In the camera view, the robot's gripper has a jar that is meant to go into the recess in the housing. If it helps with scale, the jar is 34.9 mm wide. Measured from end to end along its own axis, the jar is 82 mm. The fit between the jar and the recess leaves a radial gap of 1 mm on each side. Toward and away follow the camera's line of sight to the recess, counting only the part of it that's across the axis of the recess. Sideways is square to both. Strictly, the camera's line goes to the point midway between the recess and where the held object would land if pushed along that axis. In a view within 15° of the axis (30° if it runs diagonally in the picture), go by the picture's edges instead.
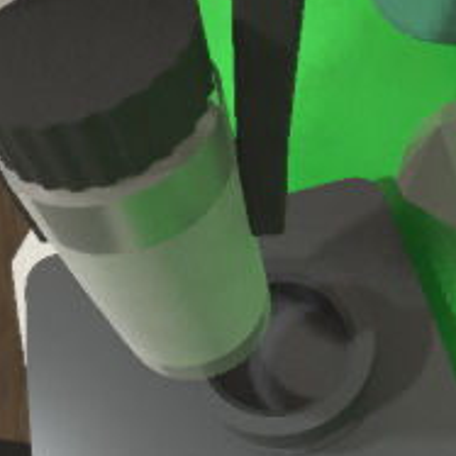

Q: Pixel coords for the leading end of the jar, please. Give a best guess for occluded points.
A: x=197, y=311

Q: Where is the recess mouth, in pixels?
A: x=276, y=341

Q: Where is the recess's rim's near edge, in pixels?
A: x=307, y=401

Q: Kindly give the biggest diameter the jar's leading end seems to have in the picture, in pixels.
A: 131 px

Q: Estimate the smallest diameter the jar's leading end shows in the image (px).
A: 116 px

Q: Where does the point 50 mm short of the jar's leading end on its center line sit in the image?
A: x=137, y=183

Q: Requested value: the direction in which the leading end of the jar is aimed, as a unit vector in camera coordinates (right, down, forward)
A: [0.06, 0.58, 0.81]

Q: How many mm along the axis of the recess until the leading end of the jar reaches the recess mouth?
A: 20.3 mm

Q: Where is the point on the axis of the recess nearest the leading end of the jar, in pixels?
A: x=264, y=307

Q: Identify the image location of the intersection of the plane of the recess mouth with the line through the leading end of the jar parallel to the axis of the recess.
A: x=216, y=344

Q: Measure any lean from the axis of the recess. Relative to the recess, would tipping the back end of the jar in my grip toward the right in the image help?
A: No

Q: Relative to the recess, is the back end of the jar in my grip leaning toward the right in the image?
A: Yes
